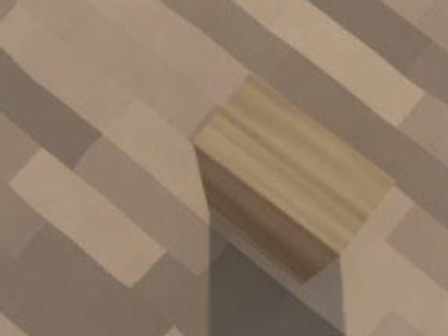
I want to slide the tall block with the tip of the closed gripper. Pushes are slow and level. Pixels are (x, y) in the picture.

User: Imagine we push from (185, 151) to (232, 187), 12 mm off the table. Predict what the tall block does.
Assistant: It slides along with almost no turn.
